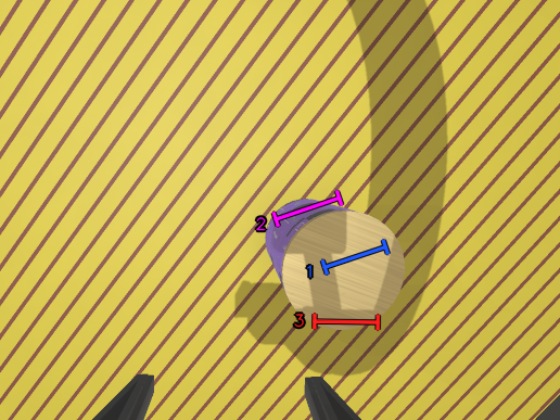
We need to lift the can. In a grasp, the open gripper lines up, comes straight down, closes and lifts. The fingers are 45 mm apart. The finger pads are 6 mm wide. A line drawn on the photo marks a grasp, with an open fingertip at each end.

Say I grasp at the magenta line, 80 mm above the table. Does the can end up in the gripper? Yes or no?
No
